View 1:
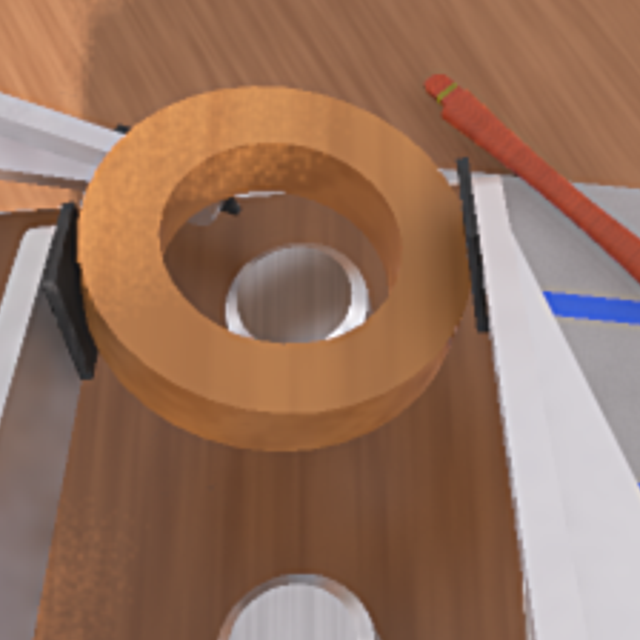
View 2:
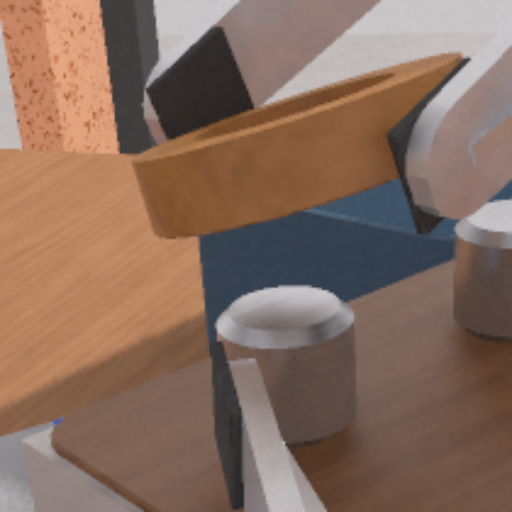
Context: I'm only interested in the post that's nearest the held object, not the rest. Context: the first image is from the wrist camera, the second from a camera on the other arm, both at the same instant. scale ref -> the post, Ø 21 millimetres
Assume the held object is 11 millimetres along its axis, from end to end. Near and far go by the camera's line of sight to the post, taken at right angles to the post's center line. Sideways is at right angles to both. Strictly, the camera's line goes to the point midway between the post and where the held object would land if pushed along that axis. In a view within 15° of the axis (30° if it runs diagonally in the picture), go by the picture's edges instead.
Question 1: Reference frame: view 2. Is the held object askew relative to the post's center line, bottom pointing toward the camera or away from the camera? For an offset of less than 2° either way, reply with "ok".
toward
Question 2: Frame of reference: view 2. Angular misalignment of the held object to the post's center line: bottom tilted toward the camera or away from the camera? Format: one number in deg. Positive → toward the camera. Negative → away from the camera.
10
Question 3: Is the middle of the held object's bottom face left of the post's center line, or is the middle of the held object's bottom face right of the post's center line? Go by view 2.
right
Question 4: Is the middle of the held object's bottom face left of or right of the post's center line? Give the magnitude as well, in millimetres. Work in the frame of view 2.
5.2 mm right
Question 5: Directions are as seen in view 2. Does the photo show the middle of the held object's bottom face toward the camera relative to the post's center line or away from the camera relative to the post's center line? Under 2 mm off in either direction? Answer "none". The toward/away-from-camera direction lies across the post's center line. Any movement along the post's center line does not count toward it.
away
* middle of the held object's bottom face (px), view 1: (276, 285)
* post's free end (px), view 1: (294, 297)
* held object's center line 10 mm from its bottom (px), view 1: (282, 243)
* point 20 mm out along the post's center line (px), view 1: (267, 227)
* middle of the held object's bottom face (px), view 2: (312, 183)
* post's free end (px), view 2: (283, 307)
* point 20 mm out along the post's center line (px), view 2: (275, 175)
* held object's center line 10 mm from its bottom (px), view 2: (294, 114)
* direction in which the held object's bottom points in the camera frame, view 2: [0.30, 0.88, 0.36]
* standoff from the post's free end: 17.0 mm
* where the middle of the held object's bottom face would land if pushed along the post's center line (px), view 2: (317, 292)
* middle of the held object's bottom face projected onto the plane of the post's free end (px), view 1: (298, 340)
